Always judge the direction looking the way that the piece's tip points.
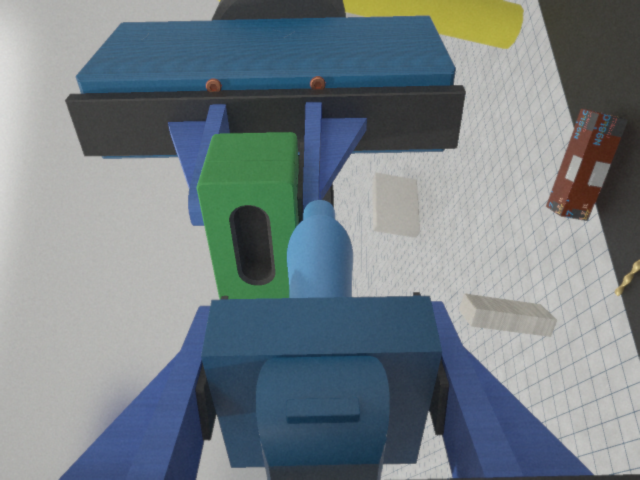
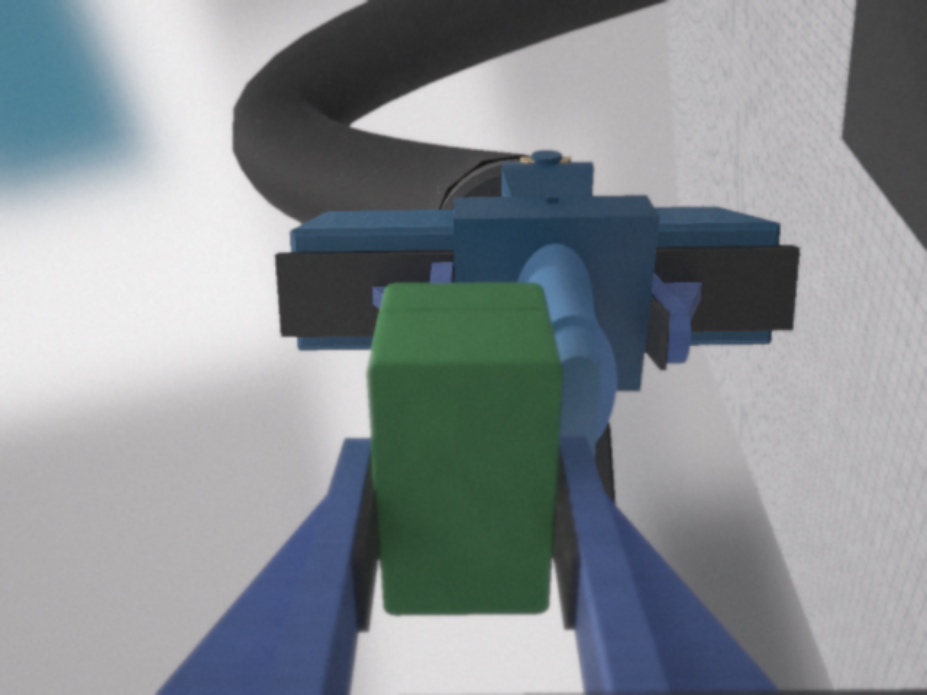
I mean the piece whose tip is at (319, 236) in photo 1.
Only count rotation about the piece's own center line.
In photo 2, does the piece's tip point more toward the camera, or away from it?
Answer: toward
